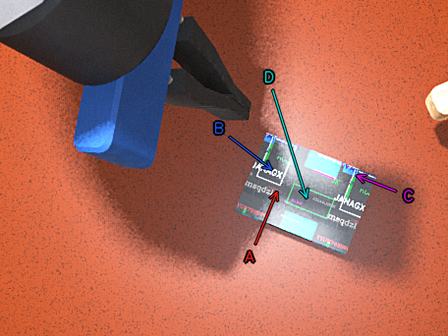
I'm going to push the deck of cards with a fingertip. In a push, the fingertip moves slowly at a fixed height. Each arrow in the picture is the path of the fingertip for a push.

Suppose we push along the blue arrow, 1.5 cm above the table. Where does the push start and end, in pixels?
From (229, 136) to (271, 169)

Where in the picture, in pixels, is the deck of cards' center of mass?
(305, 194)

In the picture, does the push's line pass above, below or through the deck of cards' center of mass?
Through it

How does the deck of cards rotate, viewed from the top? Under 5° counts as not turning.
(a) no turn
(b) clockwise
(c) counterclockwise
a
